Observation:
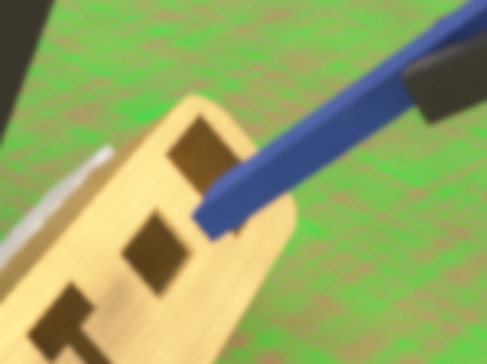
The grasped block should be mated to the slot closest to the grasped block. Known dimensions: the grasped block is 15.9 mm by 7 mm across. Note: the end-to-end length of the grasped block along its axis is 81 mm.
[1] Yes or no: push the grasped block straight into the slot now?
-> Yes. It's lined up and straight, so push it straight in.
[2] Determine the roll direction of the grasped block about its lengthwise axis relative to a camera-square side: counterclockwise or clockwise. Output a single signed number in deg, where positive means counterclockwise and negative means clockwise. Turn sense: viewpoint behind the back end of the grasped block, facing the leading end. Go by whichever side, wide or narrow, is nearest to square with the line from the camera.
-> 10
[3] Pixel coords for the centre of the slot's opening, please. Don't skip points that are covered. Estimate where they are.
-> (158, 252)
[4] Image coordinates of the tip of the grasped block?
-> (212, 212)
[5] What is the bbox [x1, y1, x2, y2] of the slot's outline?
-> [122, 210, 192, 296]
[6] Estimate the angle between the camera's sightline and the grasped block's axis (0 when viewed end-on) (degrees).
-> 59°
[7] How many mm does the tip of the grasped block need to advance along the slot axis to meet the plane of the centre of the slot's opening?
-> 16.6 mm
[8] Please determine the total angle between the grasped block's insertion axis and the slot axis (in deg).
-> 0°
